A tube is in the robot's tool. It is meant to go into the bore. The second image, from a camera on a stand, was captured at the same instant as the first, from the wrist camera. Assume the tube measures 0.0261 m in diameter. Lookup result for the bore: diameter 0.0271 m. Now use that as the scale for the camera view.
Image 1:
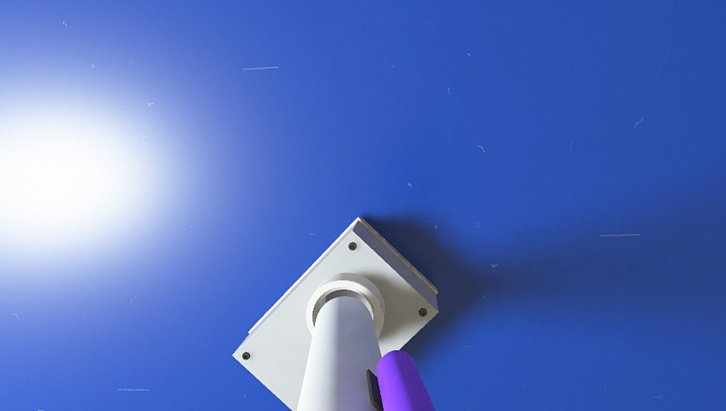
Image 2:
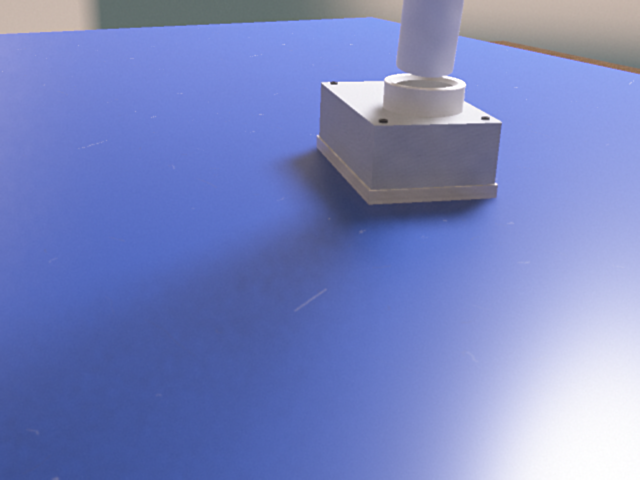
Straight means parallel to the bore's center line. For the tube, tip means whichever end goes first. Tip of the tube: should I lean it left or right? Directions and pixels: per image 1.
Right.

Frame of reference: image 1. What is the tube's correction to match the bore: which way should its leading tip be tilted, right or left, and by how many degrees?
Right, 5.4 degrees

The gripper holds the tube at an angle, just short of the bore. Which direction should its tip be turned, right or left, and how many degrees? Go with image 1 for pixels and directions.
Right, 5.4 degrees

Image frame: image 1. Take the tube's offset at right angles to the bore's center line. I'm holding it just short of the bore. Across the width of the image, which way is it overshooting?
To the right.

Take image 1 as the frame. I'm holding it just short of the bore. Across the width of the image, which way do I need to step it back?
To the left.

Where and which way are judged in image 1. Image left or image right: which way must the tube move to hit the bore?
Image left

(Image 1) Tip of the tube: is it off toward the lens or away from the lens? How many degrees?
Away from the lens, 9.9°
